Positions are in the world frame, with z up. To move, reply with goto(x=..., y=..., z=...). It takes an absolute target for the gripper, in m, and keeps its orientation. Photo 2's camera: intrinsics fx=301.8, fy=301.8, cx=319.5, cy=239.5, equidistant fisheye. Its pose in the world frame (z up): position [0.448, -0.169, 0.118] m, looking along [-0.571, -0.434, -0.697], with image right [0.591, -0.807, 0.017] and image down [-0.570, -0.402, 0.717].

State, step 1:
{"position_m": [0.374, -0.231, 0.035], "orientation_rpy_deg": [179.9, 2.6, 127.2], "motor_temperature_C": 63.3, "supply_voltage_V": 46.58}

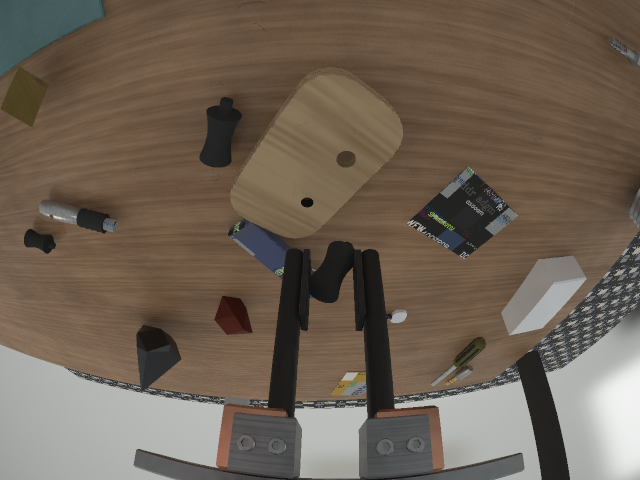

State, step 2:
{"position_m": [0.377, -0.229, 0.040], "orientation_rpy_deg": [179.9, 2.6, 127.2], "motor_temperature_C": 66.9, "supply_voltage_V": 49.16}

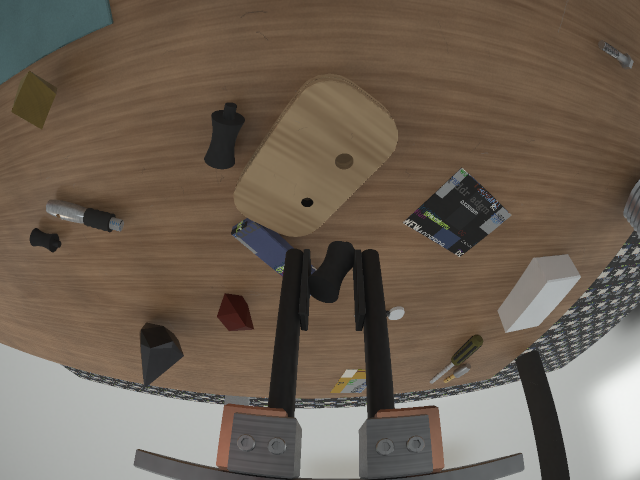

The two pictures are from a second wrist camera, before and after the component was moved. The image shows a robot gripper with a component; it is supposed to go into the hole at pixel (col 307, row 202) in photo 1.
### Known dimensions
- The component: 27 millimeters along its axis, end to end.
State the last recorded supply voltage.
49.16 V
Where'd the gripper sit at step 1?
[0.374, -0.231, 0.035]
